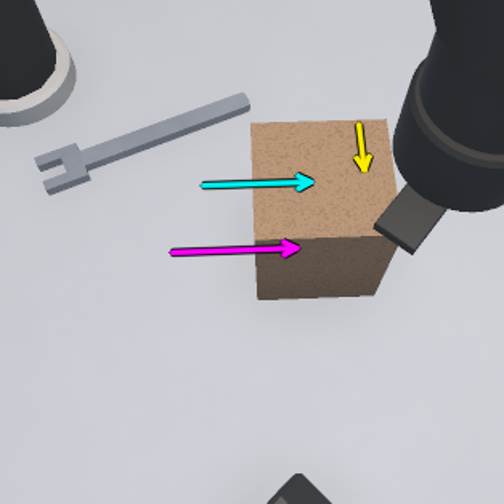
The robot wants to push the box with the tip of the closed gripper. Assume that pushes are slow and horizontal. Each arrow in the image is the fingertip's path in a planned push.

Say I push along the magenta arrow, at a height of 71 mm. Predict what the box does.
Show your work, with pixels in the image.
The push goes from (172, 252) to (296, 248).
In the image, it goes mostly right.
The center of mass is at (317, 216). Projected to the push's height, it's at (320, 199).
The push's line passes below the center of mass.
Pushing right, below the center of mass, turns it counterclockwise.
Answer: It slides, and turns counterclockwise by about 25° (seen from above).
